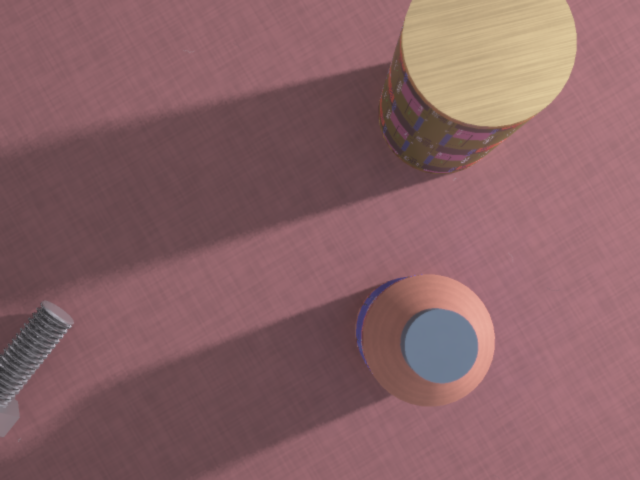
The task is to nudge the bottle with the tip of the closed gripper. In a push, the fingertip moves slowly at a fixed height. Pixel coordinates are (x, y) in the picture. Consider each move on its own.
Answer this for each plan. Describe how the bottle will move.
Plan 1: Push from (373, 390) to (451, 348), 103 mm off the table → It starts to tip over.
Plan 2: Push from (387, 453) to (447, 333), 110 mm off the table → It starts to tip over.
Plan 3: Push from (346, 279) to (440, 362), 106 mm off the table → It starts to tip over.
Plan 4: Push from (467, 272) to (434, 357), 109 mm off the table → It starts to tip over.
